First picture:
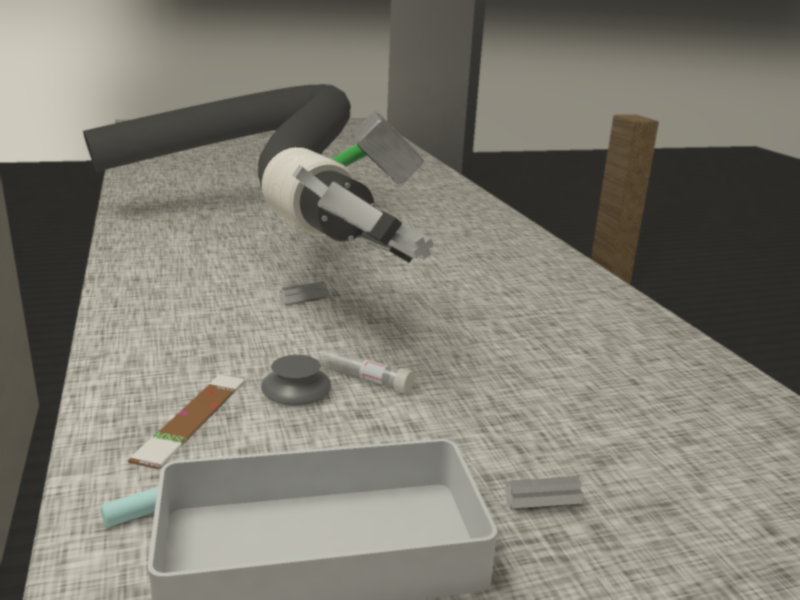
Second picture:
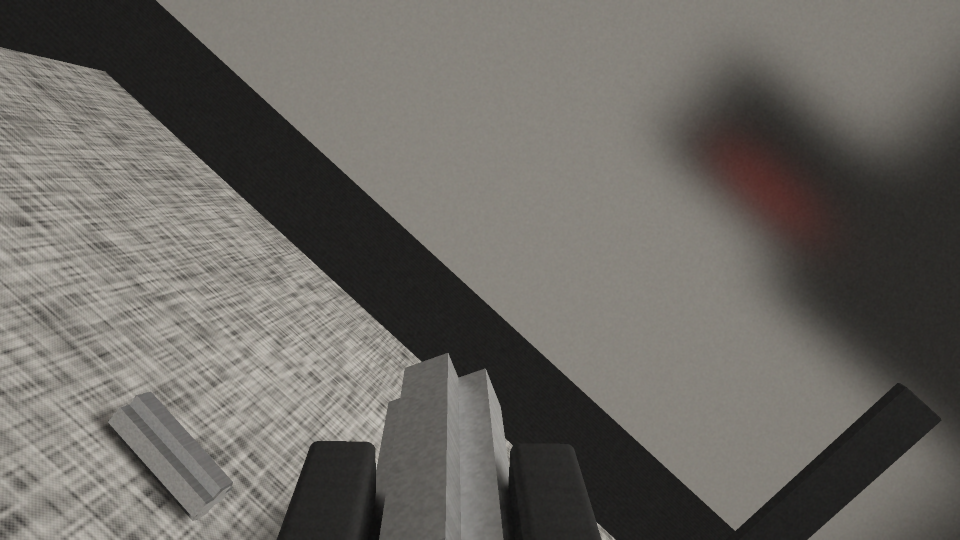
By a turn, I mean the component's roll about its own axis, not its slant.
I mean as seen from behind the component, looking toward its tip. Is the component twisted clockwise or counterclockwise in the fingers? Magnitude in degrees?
counterclockwise, 21.9°
